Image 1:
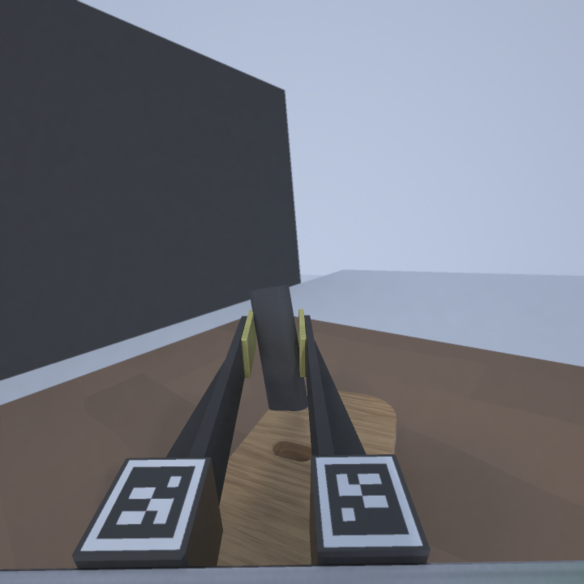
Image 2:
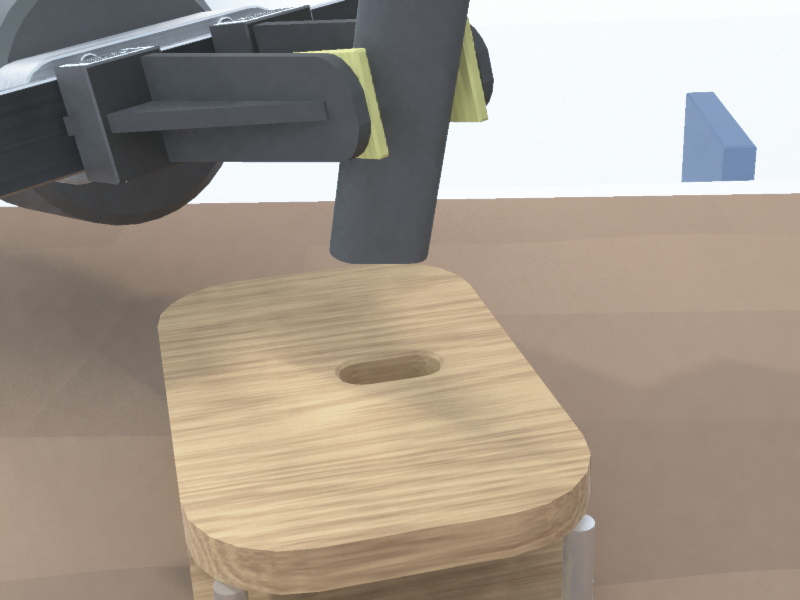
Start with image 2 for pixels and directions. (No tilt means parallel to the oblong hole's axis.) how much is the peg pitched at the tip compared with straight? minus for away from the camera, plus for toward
-6°

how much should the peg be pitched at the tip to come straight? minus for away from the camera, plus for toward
+6°

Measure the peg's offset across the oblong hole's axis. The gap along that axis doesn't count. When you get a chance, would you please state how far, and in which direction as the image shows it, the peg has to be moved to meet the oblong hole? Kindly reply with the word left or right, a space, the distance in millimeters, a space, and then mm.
right 0.9 mm

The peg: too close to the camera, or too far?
Too far

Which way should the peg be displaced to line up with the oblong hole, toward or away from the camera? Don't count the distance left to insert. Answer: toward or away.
toward

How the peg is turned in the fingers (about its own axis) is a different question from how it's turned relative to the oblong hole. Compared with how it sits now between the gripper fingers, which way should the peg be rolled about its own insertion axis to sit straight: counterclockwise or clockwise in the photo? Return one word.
counterclockwise

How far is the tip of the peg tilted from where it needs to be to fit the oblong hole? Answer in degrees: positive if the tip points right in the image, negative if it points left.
-10°

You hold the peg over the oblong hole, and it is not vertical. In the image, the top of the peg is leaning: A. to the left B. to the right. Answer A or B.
B

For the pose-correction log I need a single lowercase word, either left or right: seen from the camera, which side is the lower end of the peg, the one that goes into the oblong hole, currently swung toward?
left
